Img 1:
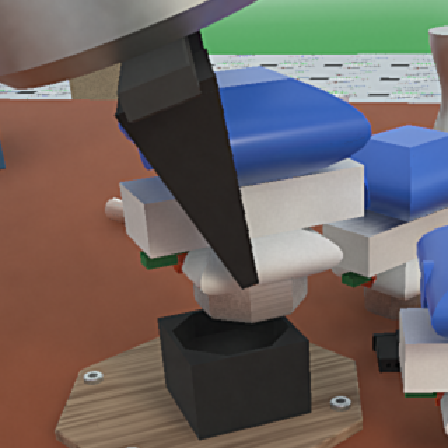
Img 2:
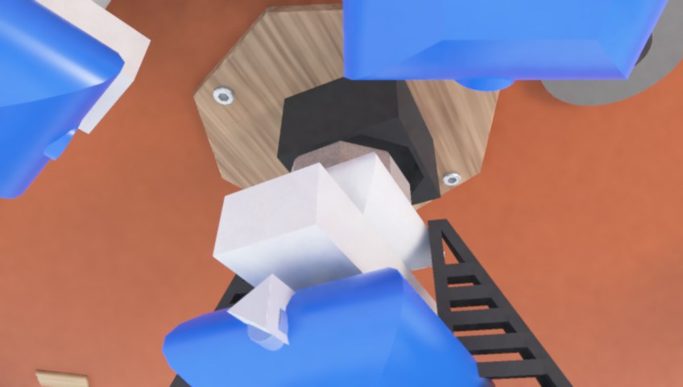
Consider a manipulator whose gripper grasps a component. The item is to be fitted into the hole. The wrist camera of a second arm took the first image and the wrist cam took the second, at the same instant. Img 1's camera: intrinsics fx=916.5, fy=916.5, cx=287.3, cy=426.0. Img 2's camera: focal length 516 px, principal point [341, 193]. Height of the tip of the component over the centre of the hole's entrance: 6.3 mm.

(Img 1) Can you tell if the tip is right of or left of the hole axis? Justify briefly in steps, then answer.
Tip at [251, 300], hole at [230, 328]
Gap along the axis ≈ 6.3 mm
Pushed straight in, it lands at [252, 321]
Its miss has a component of 22.6 px right
Scale that way ≈ 3.68 px/mm
Offset = 22.6 / 3.68 = 6.1 mm
Final answer: Right
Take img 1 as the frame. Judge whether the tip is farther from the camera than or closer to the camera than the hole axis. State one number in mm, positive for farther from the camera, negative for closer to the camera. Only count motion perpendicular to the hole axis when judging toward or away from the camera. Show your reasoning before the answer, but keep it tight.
Img 1: tip at [251, 300], hole at [230, 328]
Img 2: tip at [346, 182], hole at [362, 178]
Let g be the gap along the axis, d the offset away from img 1's camera, and s the offset to the right in img 1
s ≈ 6.1 mm
In img 1 it looks 7.1 mm out along the axis: 0.91 g + 0.42 d - 0.01 s = 7.1
In img 2 it looks -3.9 mm across the axis (right is positive): -1.0 d - 0.09 s = -3.9
Solving: g = 6.3 mm, d = 3.4 mm
Final answer: 3.4
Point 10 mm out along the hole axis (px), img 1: [227, 294]
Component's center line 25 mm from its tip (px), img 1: [245, 210]
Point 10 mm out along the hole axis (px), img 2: [362, 208]
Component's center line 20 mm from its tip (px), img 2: [345, 252]
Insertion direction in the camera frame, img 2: [0.02, -0.78, 0.63]
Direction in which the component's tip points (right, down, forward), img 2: [0.02, -0.78, 0.63]
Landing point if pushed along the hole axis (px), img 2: [346, 163]
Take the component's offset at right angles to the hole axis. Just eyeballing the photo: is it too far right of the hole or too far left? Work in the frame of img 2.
It's too far left.
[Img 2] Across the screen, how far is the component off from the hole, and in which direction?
4.0 mm to the left
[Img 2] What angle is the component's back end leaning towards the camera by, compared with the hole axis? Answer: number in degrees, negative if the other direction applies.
0
